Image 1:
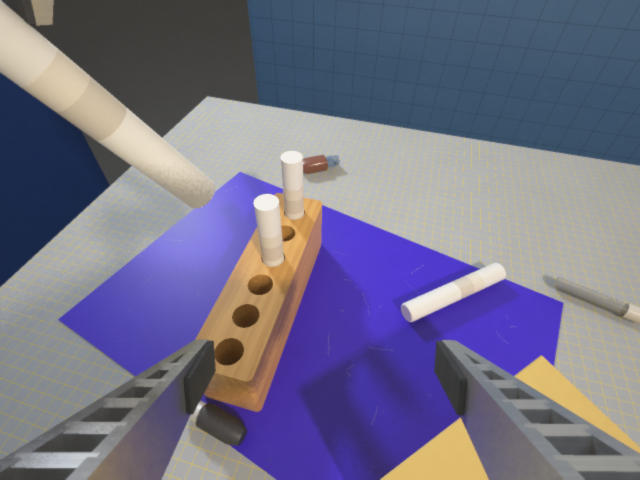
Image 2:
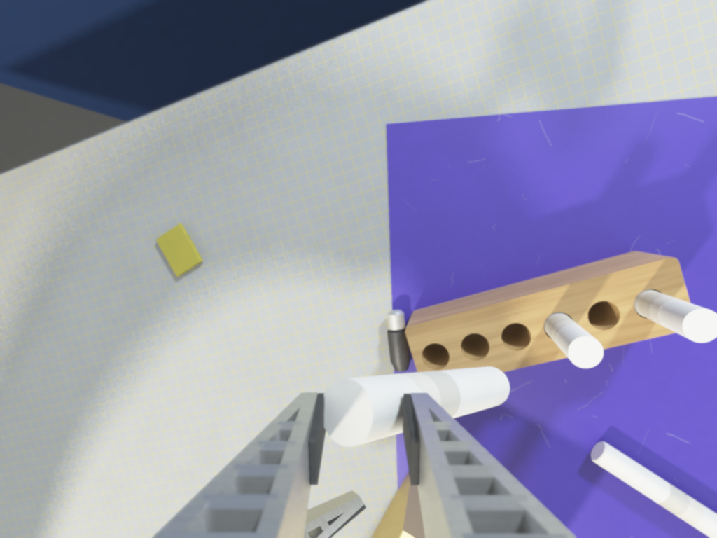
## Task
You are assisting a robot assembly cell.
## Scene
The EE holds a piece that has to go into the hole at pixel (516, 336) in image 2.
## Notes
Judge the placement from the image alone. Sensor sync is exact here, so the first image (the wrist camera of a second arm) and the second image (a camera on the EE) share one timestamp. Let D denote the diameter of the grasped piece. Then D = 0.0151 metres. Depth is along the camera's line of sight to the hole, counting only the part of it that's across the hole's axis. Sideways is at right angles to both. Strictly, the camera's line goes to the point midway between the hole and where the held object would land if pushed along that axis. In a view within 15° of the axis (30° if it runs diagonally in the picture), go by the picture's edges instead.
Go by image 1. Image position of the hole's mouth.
[260, 284]
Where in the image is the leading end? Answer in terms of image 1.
[202, 194]
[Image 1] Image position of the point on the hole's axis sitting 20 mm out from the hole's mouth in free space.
[257, 265]
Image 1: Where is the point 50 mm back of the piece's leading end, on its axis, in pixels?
[101, 115]
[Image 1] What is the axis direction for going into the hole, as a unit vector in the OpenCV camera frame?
[-0.02, 0.68, 0.74]
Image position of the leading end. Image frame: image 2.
[491, 386]
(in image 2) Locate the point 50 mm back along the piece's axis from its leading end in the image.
[433, 396]
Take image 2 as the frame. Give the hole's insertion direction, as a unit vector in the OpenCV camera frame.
[0.20, -0.11, 0.97]
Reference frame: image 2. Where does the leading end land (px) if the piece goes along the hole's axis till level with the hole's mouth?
[477, 330]
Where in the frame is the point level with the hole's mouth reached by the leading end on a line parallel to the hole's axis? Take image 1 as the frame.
[234, 306]
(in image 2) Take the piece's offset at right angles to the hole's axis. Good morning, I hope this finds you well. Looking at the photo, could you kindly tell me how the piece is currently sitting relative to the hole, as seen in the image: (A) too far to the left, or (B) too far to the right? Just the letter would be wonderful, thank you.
A
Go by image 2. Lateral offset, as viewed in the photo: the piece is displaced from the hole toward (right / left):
Left
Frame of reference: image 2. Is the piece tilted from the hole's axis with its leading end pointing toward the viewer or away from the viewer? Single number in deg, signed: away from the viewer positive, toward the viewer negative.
23
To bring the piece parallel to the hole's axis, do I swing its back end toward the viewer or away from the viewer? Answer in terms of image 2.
Away
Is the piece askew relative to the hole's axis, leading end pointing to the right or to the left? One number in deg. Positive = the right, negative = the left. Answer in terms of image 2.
18
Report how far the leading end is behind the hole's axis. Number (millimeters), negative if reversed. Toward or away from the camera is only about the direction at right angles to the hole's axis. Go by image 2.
-11.2
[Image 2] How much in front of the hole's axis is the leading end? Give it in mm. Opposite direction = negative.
11.2
